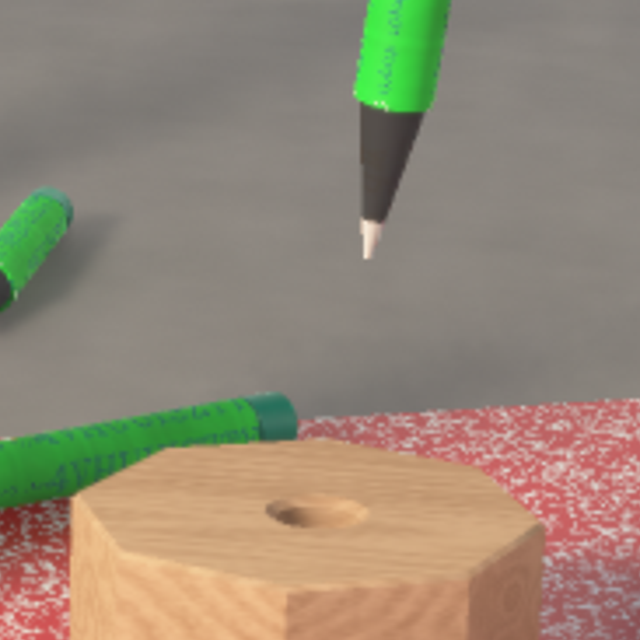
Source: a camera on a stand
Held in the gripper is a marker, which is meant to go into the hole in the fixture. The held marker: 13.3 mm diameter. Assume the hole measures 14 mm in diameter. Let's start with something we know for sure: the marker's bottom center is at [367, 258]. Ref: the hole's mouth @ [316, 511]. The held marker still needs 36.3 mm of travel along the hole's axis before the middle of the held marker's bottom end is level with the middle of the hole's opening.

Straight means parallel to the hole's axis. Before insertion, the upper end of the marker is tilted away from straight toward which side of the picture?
Right

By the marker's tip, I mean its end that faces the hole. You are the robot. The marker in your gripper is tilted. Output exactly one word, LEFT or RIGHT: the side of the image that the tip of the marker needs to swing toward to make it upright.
RIGHT

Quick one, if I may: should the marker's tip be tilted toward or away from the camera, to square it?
Toward

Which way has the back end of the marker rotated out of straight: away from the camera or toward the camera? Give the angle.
Toward the camera, 5°

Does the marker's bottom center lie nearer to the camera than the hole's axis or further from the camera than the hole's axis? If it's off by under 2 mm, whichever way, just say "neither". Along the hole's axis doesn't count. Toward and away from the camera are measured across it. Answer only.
Further

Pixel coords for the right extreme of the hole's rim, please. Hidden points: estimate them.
[359, 513]

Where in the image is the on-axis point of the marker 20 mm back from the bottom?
[386, 144]

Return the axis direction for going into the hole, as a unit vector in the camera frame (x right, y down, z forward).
[-0.05, 0.96, 0.27]

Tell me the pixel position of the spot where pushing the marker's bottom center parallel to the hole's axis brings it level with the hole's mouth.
[358, 464]
